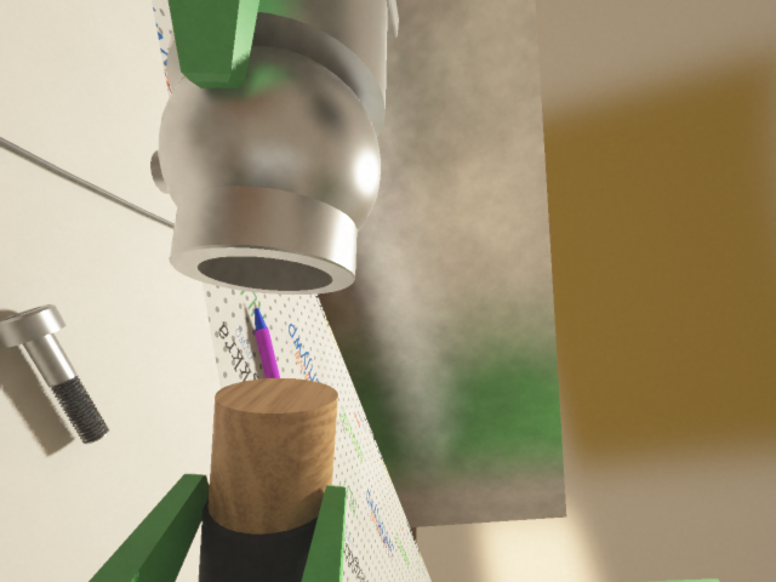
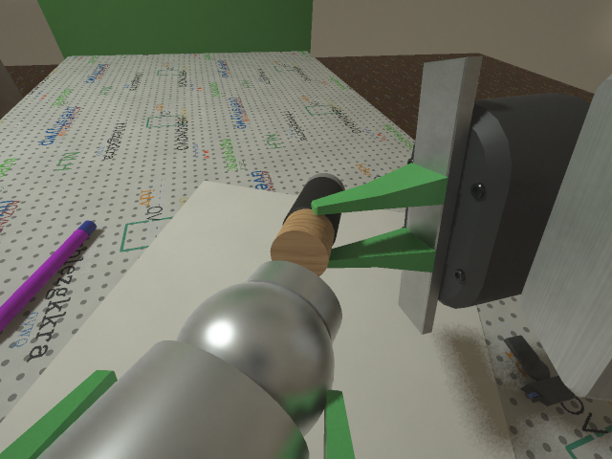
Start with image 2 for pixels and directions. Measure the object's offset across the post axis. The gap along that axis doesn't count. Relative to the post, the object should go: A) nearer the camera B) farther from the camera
A

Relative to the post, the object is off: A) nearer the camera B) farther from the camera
B

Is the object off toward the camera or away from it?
away

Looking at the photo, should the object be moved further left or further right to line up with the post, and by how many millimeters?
Further left, 3.4 mm

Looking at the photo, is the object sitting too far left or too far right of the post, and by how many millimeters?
Too far right, 3.4 mm

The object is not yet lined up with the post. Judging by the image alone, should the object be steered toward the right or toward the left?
Toward the left

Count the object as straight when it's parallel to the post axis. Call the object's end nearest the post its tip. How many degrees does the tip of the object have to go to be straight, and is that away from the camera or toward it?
8°, away from the camera

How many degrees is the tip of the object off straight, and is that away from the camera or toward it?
8°, toward the camera

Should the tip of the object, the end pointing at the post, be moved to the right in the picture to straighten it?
No

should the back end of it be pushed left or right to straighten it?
right
